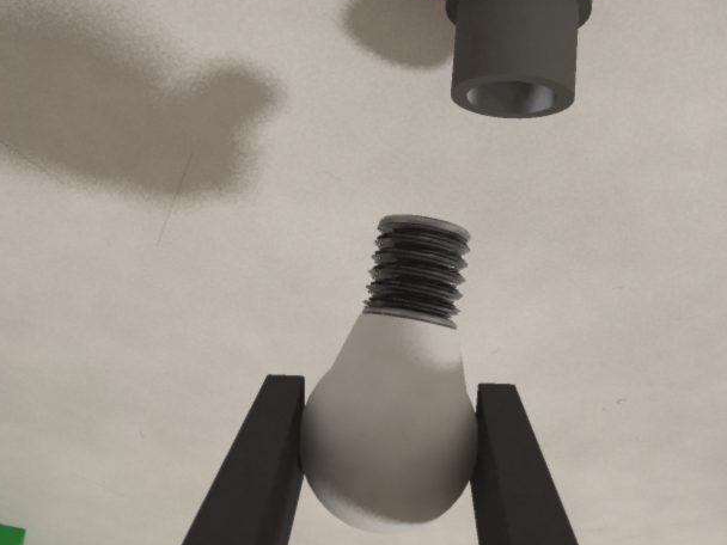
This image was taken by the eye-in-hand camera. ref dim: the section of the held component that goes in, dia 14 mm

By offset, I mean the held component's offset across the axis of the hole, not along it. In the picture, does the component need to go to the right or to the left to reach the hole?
It needs to go to the right.
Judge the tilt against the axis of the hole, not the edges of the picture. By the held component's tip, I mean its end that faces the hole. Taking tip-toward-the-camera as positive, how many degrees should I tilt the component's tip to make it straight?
4 degrees
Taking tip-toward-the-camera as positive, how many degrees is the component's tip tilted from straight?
-4 degrees
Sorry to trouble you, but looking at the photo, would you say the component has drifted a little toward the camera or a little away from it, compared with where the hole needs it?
toward
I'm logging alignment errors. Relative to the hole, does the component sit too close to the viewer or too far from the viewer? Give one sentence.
It sits too close to the viewer.
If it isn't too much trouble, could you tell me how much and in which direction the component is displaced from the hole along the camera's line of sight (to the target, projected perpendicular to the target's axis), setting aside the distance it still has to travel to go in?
8.6 mm toward the camera
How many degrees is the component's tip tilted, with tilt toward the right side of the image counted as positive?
5°
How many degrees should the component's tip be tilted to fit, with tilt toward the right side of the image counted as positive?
-5°
